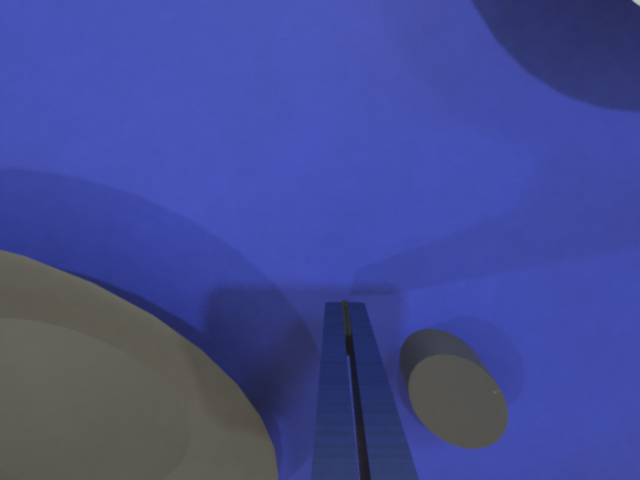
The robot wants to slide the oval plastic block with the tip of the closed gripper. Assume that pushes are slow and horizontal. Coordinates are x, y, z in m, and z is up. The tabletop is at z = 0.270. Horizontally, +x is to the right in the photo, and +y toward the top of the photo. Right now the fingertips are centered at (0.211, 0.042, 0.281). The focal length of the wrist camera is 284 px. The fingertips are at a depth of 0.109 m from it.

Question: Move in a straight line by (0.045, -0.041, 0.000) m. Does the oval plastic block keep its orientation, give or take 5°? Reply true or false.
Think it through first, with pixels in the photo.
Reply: The push goes from (343, 310) to (441, 386).
In the photo, it goes mostly right.
The center of mass is at (452, 391). Projected to the push's height, it's at (455, 397).
The push's line passes through the center of mass.
Pushing right, through the center of mass, slides it with almost no turn.
Answer: true

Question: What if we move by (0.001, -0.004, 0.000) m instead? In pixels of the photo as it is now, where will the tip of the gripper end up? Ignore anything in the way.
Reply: (344, 319)
